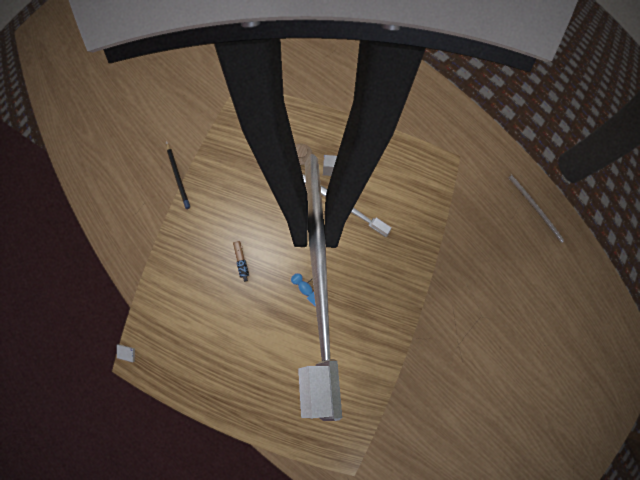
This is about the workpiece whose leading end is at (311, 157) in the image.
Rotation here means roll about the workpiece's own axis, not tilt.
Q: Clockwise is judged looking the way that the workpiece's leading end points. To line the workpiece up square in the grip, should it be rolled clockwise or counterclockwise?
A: counterclockwise

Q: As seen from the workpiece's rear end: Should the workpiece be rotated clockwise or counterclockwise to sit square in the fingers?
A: counterclockwise

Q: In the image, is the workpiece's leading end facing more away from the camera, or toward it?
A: away
